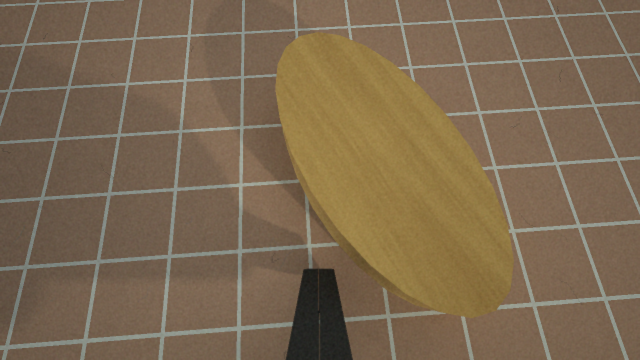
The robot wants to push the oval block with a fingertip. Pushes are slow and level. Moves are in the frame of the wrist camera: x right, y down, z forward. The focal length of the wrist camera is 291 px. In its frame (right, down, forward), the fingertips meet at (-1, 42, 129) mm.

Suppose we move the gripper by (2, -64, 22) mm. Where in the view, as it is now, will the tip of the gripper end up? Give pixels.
(322, 138)

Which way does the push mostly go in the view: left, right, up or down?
up

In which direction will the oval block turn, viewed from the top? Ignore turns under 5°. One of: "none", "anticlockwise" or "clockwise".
clockwise
